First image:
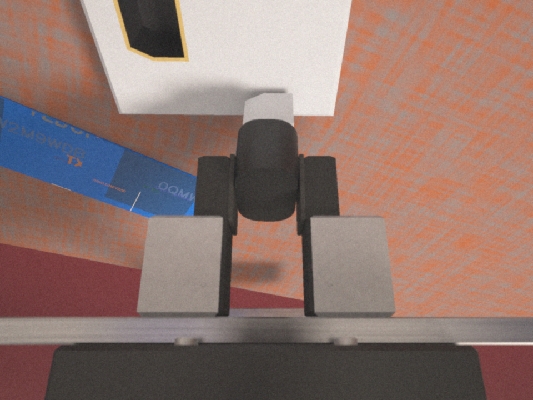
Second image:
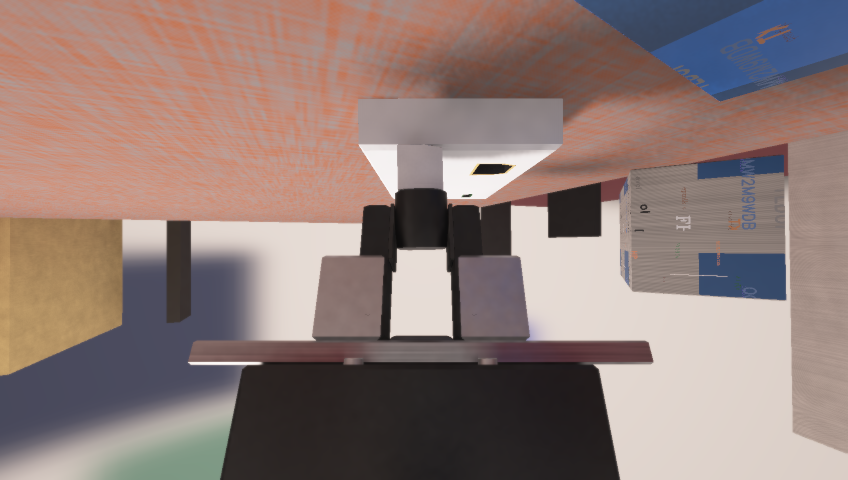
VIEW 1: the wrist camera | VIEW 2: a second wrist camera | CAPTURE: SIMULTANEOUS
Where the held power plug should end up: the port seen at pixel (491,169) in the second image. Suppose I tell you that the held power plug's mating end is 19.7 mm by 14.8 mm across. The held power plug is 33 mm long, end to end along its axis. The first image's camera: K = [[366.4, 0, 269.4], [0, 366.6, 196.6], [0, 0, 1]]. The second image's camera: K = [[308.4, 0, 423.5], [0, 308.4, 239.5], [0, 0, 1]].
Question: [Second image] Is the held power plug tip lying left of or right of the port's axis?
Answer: left

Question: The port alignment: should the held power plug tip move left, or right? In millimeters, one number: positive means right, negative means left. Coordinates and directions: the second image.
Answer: 28.2

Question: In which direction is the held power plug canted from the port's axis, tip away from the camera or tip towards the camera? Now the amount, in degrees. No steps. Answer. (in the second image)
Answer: away, 3.5 degrees

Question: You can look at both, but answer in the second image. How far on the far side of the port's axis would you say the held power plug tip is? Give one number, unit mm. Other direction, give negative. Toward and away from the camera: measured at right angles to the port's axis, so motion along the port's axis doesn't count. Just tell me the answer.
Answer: -33.5

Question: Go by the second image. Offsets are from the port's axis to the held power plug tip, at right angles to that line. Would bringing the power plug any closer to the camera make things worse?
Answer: Yes

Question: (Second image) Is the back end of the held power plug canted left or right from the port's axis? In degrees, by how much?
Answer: right, 1.2 degrees
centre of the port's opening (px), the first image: (151, 22)
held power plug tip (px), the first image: (268, 118)
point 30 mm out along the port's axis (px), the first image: (119, 79)
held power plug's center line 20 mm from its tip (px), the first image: (267, 161)
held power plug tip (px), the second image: (420, 154)
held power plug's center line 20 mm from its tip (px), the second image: (421, 210)
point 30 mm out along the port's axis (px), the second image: (492, 236)
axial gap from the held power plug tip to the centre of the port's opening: 1.6 mm
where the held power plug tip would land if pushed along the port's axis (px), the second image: (420, 150)
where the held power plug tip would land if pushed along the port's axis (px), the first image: (268, 115)

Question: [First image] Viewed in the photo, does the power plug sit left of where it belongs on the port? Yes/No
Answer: No

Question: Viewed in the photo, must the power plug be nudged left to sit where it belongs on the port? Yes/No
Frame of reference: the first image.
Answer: Yes

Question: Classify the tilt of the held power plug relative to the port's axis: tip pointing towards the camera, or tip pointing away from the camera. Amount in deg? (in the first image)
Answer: towards, 3.7 degrees

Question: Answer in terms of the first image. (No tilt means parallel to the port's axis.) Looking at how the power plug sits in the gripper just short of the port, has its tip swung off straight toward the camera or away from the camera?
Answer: Its tip has swung 3.7° toward the camera.
